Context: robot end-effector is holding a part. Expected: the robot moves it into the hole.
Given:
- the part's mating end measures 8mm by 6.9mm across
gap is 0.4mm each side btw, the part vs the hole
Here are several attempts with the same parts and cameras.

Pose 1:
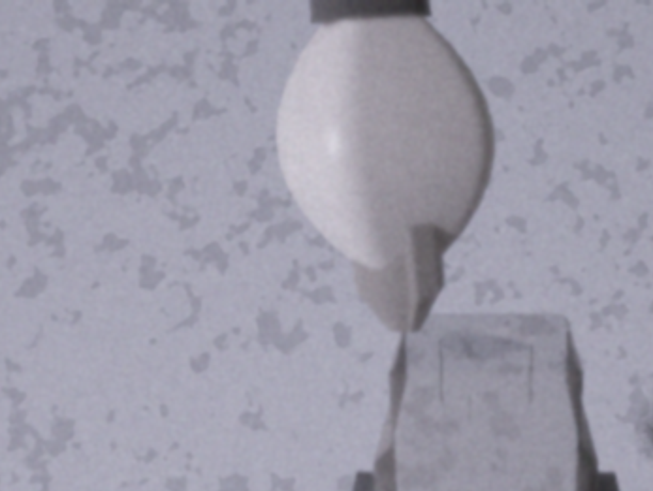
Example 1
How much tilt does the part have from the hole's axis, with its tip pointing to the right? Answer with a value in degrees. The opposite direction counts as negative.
4

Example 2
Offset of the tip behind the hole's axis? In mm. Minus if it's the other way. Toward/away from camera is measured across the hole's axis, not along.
-4.1

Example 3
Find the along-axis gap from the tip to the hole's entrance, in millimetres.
2.3

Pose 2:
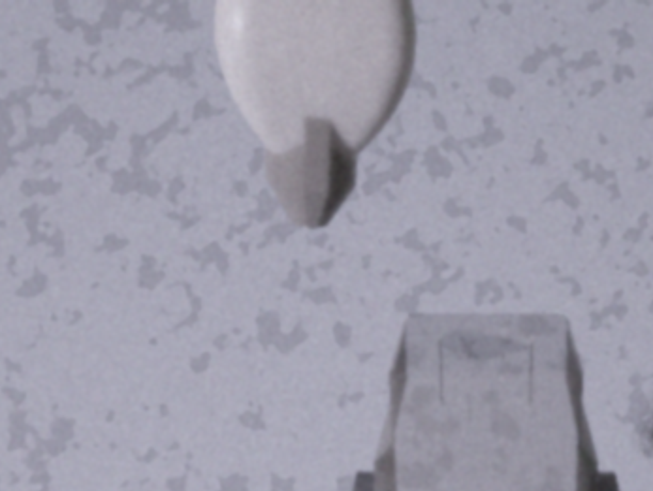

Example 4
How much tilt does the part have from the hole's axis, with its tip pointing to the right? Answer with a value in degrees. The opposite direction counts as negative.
-6

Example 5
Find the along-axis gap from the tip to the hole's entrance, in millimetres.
9.7

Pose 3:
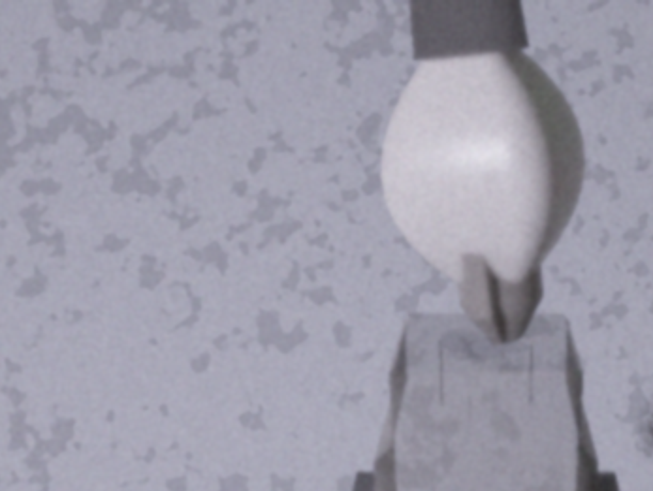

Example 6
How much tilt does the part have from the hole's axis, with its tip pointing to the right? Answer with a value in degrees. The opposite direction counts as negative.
7

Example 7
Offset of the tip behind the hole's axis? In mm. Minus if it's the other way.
-0.4

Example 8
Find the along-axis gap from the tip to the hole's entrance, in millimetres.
0.4

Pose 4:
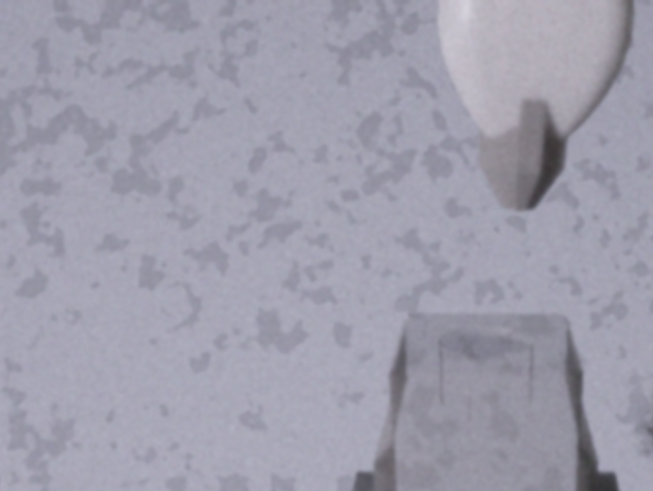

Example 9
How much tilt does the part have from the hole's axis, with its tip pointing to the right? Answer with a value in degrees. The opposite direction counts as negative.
-4

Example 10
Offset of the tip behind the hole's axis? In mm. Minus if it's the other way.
1.3

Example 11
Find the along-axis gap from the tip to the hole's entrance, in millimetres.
10.6

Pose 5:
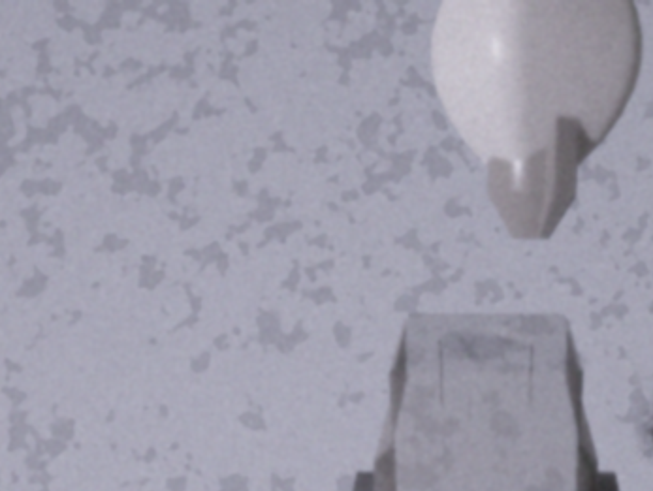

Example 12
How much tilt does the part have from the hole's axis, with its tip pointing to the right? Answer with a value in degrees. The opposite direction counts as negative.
-1

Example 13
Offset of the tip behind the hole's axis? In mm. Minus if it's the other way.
-1.7

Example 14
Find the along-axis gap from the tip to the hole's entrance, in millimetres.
8.6

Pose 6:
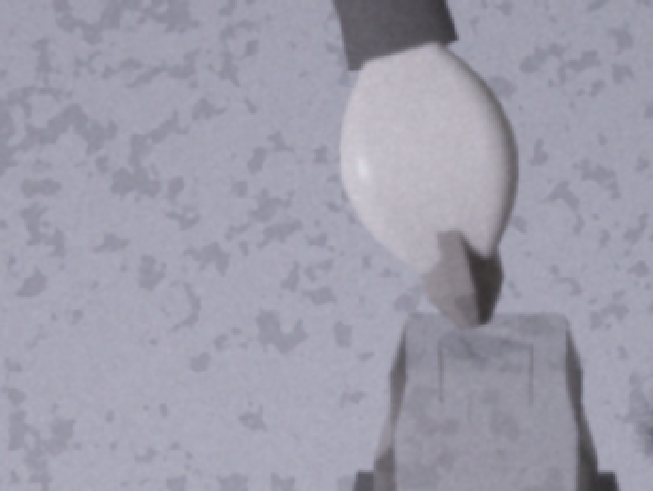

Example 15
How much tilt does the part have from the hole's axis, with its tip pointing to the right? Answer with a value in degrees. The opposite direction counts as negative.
15

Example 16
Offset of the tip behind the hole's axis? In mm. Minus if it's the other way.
2.0

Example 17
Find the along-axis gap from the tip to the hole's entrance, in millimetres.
0.7

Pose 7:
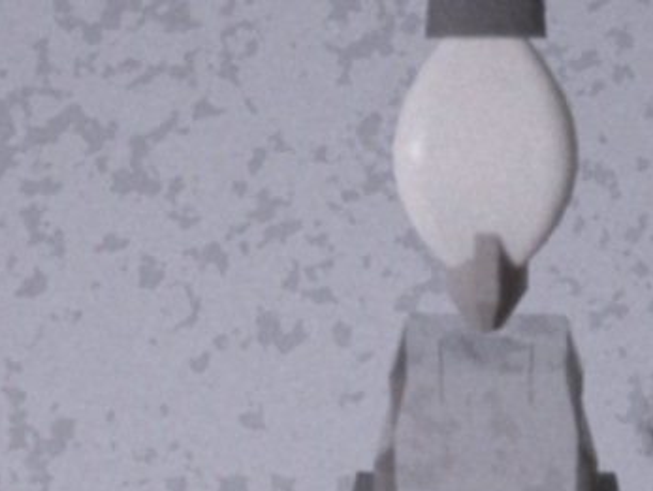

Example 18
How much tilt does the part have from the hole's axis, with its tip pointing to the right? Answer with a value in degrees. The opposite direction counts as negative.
0

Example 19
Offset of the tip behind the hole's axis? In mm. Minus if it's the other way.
0.0

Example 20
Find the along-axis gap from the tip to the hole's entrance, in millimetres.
1.1

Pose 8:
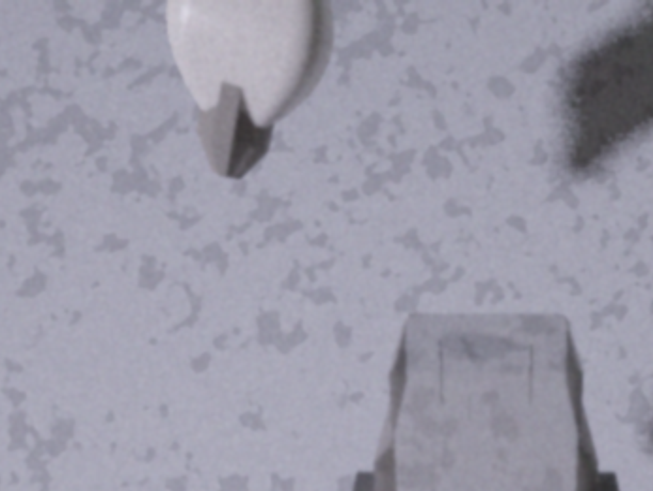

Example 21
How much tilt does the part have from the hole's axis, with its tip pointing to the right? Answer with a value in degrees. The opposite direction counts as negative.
-17

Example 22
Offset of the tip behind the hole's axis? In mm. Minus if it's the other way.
22.1

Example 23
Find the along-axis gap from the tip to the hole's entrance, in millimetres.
10.8
